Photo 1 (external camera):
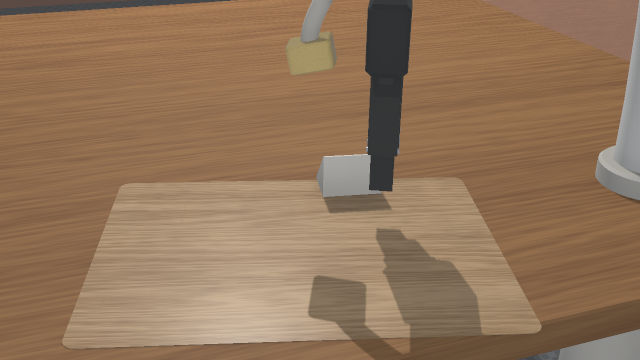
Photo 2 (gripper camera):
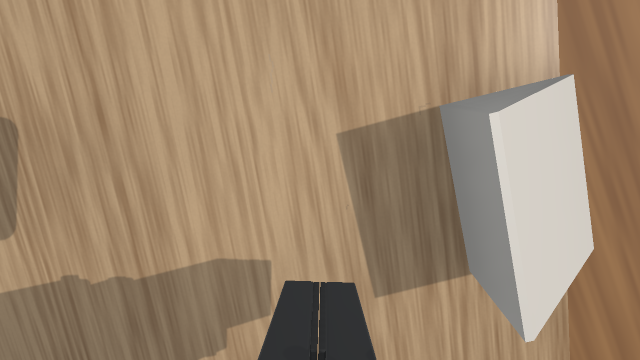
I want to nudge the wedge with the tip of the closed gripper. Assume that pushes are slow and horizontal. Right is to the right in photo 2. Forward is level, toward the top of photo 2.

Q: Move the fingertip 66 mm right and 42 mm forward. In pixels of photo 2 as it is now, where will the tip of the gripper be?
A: (603, 153)

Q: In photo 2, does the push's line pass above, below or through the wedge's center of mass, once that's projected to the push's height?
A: Above it

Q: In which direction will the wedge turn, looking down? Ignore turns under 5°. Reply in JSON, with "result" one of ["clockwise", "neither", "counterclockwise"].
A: {"result": "clockwise"}
